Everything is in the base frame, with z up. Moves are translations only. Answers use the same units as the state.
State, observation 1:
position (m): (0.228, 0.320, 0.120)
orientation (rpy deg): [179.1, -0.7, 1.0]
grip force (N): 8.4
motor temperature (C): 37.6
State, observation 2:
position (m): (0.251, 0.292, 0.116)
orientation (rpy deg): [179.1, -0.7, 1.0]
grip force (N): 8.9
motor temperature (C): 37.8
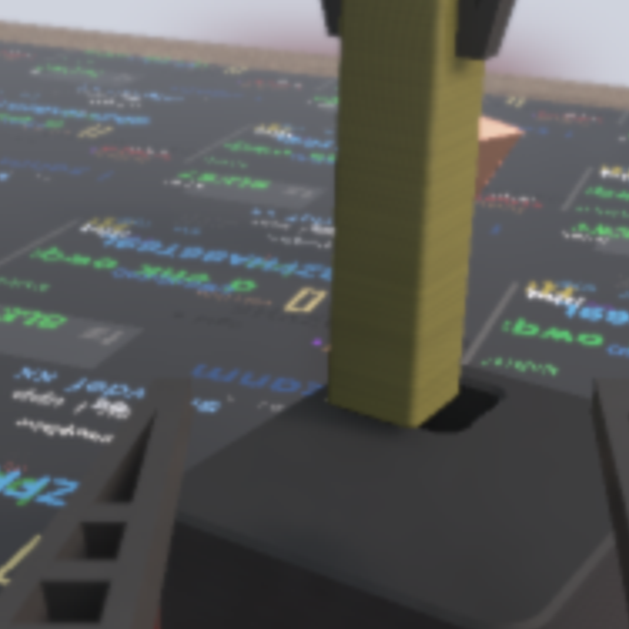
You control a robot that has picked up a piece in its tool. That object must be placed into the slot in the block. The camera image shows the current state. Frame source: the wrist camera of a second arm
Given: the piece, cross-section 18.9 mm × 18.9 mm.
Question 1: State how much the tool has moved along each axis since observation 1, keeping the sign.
(0.023, -0.028, -0.004)

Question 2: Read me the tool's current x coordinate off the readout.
0.251
